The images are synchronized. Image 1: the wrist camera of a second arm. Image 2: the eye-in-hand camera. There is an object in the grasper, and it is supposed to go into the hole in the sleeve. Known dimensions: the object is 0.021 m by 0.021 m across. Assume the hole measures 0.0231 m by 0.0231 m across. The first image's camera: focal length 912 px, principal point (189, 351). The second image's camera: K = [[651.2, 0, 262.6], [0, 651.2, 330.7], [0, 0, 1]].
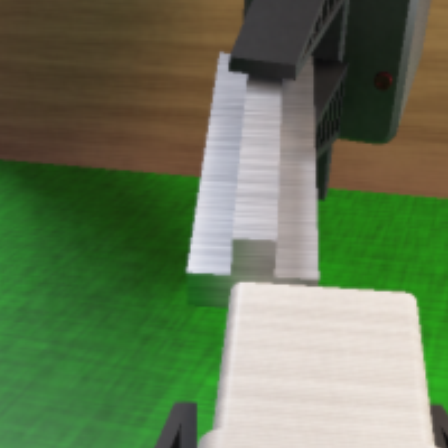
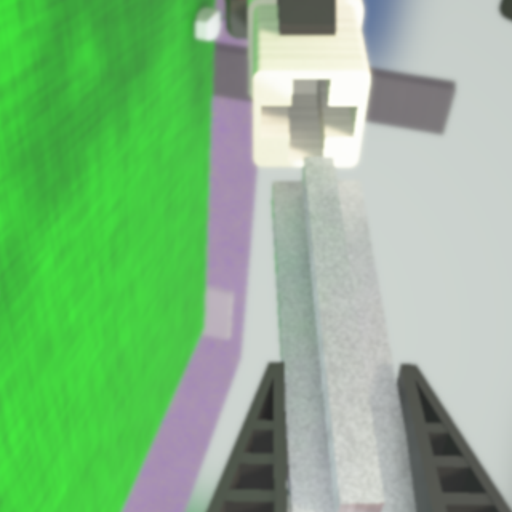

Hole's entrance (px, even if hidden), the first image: (315, 357)
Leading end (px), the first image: (251, 292)
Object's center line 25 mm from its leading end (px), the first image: (256, 207)
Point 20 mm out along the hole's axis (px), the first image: (316, 279)
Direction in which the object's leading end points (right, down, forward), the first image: [-0.09, 0.67, -0.74]
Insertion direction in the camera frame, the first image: [-0.11, 0.65, -0.75]
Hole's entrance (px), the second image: (308, 121)
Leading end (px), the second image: (315, 191)
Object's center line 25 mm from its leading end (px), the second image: (324, 269)
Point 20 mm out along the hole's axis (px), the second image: (313, 175)
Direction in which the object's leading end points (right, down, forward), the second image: [-0.03, -0.81, 0.59]
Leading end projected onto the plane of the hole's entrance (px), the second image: (312, 157)
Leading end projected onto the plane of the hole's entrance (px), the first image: (246, 344)

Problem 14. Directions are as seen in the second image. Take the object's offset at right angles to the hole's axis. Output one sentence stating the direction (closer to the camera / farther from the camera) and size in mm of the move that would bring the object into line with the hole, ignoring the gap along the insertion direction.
Move it 11 mm closer to the camera.

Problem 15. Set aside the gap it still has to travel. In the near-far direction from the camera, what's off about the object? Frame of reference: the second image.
It's too far from the camera.

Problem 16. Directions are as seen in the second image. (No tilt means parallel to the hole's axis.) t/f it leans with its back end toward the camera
false

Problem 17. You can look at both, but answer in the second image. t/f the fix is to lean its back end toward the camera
true

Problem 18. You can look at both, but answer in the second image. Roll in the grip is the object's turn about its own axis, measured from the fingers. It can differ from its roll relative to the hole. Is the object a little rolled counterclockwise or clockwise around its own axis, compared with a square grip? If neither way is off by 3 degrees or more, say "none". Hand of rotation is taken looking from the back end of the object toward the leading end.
none

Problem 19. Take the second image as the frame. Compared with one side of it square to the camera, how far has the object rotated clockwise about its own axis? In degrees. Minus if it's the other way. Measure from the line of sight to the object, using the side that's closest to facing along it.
+9.3
